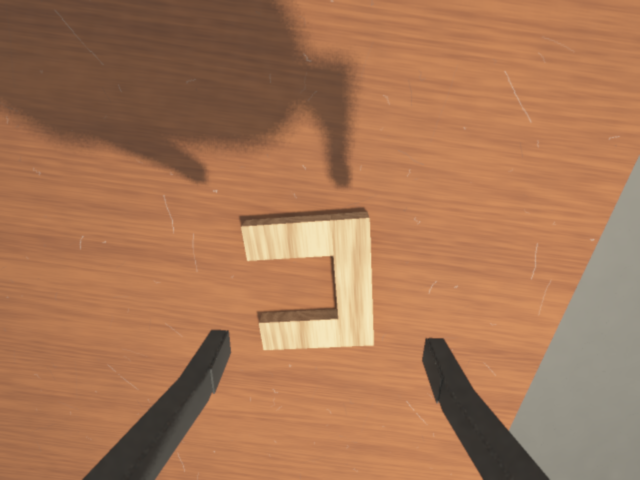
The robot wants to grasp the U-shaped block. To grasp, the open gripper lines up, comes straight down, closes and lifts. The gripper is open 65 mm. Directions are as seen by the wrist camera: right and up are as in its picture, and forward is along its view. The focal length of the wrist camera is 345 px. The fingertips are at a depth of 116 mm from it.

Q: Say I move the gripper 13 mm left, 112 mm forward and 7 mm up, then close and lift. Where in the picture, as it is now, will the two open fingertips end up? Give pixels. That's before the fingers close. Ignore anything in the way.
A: (254, 281) and (352, 284)

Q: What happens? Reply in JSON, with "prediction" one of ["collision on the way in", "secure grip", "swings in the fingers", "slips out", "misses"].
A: {"prediction": "collision on the way in"}

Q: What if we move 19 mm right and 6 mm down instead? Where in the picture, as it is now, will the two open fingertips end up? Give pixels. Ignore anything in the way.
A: (287, 359) and (481, 367)

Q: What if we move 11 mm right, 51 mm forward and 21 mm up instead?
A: (280, 267) and (414, 271)
